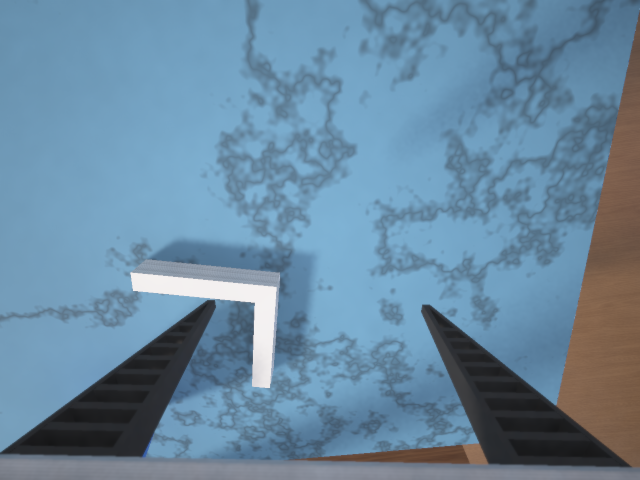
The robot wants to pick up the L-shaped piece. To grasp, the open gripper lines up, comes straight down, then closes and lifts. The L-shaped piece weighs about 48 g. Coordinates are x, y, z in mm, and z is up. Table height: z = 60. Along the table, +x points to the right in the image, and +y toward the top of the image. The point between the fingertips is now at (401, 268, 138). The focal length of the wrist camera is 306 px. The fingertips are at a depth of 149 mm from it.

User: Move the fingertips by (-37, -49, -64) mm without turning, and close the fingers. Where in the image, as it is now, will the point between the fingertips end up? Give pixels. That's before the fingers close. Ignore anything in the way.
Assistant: (269, 310)

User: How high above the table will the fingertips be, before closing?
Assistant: 14 mm

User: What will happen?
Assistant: It's held firmly, and lifts cleanly.
